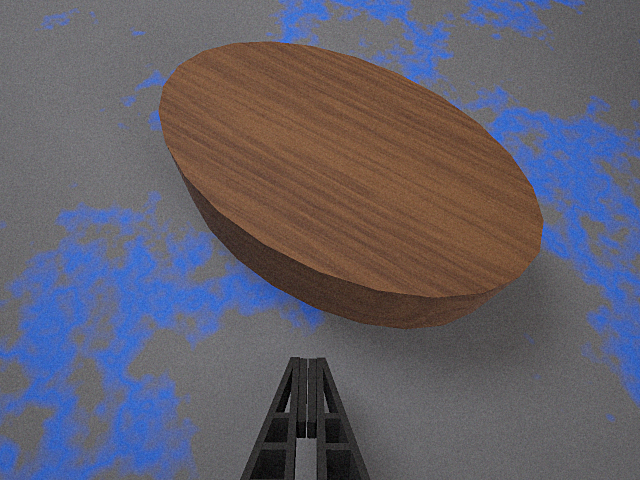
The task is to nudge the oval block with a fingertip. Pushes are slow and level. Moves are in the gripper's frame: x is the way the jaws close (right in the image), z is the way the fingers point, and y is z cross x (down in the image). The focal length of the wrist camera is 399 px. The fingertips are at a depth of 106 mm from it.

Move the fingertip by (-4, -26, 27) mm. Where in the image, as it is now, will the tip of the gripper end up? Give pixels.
(297, 239)

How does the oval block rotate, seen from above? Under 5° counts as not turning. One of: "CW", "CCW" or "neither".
CW
